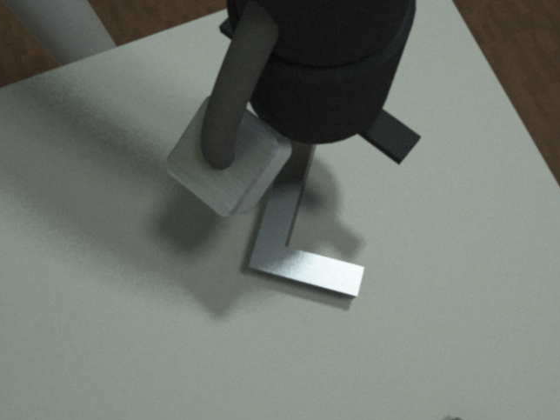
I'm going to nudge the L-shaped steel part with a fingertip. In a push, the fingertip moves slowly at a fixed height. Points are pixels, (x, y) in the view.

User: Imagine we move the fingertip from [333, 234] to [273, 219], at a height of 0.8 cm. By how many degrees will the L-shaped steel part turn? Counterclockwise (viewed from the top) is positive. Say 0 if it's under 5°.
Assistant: 0

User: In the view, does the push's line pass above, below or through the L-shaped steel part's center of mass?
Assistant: Through it

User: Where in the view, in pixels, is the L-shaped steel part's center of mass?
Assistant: [296, 222]

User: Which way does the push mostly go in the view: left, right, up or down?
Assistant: left
